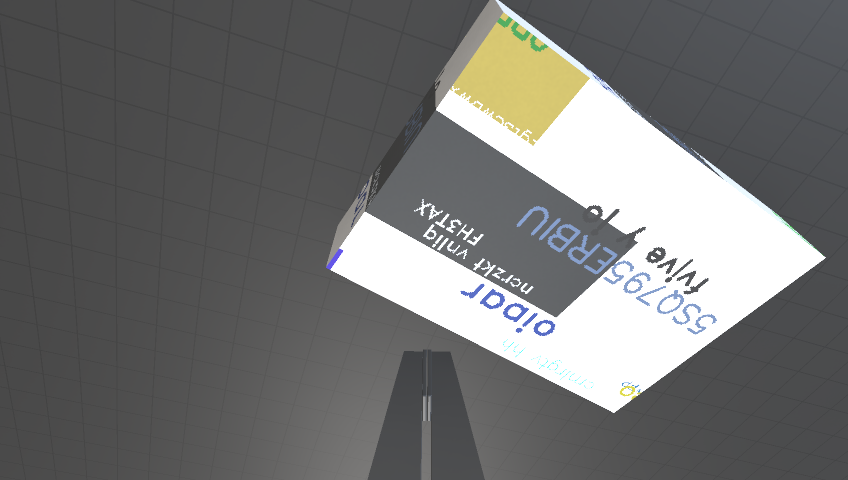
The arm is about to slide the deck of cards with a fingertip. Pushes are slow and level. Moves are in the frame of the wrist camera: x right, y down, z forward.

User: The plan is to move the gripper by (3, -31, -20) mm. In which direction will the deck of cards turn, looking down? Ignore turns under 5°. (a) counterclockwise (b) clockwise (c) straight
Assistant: b
